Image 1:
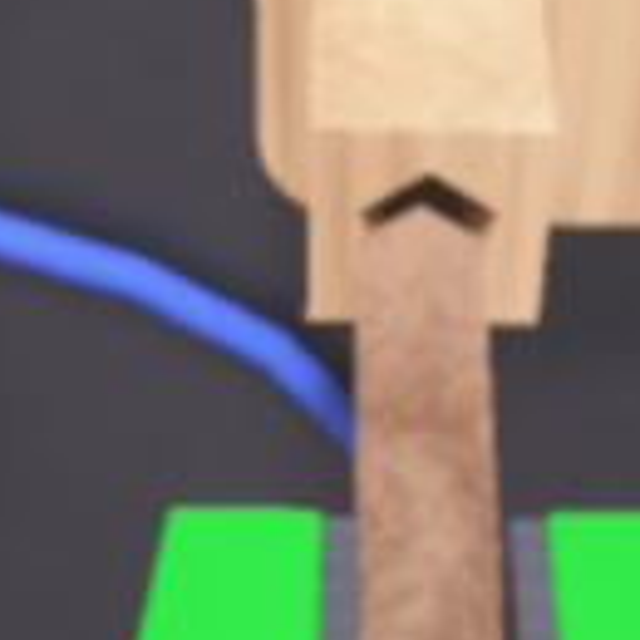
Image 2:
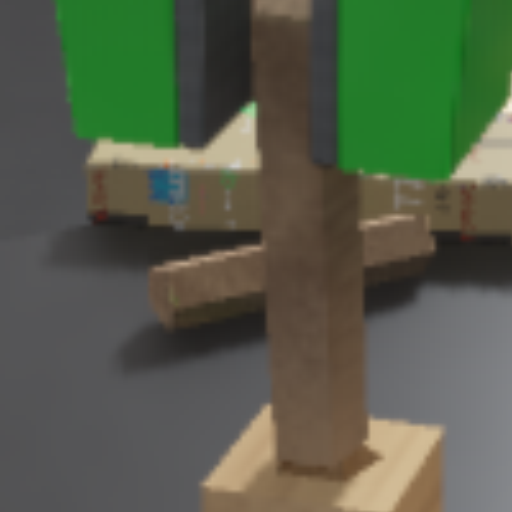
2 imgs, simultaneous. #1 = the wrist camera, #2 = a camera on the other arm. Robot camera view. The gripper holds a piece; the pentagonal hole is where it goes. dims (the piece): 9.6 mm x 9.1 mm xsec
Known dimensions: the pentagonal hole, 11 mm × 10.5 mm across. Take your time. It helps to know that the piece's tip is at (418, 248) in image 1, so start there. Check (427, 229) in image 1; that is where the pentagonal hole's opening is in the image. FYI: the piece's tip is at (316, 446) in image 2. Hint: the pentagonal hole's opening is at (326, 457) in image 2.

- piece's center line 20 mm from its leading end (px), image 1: (423, 447)
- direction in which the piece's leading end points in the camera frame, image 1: [0.01, -0.73, 0.68]
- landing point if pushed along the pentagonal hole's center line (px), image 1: (418, 236)
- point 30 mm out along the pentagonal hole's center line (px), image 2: (324, 161)
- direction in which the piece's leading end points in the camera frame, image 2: [0.00, 0.77, 0.64]
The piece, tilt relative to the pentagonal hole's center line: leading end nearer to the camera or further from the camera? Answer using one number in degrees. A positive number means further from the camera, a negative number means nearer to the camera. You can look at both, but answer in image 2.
6
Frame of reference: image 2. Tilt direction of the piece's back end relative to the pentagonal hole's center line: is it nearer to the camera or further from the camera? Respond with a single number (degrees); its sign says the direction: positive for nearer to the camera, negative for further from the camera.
6
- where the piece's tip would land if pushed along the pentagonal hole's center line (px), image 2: (316, 459)
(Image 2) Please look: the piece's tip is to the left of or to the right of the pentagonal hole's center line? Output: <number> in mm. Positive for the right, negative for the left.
-0.9
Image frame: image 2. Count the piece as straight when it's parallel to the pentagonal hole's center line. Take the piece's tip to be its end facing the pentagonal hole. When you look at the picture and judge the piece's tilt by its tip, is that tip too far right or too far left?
The tip is too far right.
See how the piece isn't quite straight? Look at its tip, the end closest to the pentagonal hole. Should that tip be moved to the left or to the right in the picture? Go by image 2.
Left
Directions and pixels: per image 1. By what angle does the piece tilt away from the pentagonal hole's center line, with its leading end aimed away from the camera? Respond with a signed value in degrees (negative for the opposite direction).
-6
